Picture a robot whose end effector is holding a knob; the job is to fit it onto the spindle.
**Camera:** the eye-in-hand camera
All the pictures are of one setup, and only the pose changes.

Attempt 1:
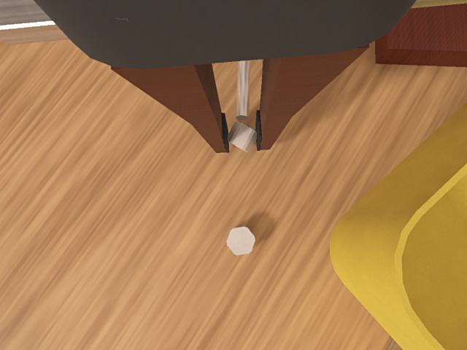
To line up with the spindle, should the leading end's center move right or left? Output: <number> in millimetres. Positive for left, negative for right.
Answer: +4
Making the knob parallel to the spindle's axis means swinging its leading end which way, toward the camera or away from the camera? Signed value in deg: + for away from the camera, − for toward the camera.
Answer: +14

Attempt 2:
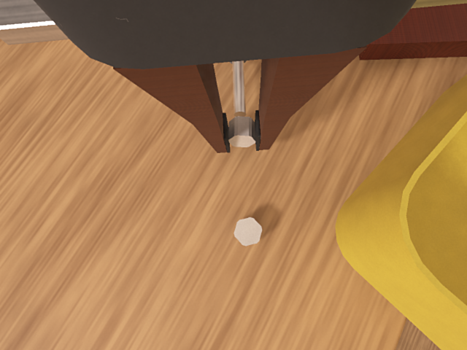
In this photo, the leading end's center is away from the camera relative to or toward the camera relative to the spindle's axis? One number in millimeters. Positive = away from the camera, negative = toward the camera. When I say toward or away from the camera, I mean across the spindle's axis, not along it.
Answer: -4
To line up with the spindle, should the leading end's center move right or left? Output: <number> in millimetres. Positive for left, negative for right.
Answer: +1
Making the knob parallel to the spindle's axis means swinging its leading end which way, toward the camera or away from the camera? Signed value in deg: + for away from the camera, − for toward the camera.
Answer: -4

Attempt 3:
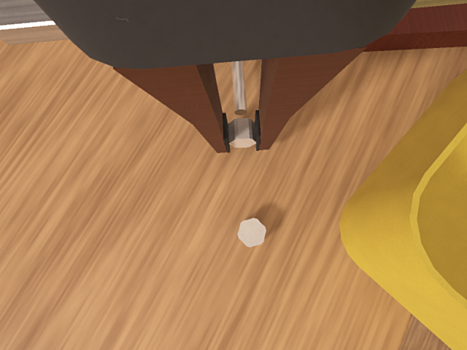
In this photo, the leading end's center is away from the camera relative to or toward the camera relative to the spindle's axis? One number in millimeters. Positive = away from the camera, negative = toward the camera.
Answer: 0
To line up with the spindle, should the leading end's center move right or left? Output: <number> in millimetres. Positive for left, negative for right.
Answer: 0
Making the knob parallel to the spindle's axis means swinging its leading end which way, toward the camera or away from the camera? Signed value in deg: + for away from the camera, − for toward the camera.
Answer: 0

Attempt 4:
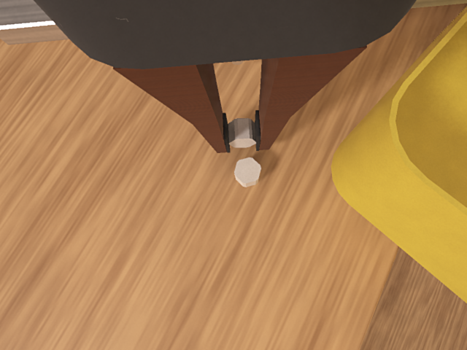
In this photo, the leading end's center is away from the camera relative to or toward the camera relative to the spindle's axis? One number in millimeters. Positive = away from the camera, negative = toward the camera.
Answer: 0
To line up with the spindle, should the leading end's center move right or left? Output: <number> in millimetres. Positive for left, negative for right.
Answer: 0
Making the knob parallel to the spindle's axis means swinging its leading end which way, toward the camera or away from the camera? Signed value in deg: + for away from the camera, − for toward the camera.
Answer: 0

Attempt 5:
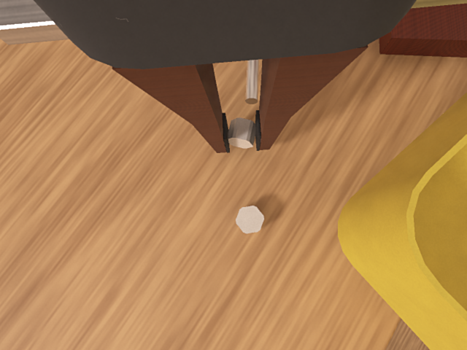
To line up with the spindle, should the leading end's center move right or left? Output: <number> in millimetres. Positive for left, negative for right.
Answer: -4
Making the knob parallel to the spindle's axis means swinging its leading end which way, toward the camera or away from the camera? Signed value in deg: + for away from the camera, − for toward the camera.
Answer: 0

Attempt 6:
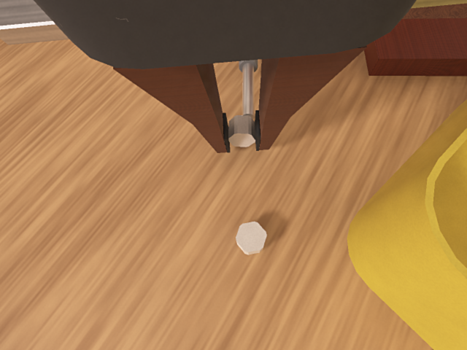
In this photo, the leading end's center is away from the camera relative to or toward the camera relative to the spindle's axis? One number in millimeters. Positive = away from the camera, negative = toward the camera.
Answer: 0
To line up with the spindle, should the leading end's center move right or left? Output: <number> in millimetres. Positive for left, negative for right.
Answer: -4
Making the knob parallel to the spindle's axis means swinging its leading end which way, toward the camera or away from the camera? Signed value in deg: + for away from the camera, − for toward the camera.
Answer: 0

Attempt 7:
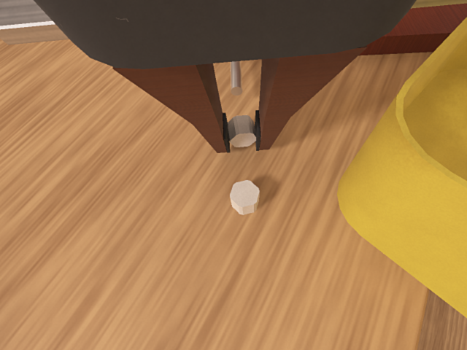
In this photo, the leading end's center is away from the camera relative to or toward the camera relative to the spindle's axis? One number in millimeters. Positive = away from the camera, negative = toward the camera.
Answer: 0
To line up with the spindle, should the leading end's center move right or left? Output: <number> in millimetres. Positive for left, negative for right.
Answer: +1
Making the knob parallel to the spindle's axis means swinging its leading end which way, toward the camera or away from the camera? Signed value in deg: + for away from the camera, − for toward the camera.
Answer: +5

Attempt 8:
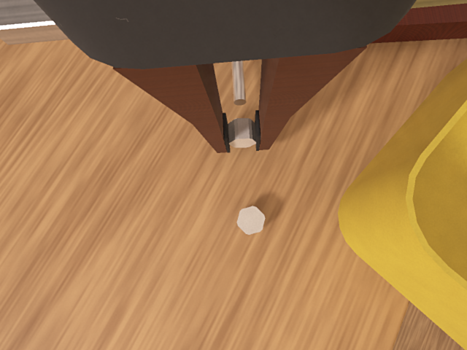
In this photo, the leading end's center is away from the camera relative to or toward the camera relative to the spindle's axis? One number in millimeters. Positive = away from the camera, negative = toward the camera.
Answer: 0
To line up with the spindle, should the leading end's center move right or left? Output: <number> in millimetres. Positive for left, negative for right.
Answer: 0
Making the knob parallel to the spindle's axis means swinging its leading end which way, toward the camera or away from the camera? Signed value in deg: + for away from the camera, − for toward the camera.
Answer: 0
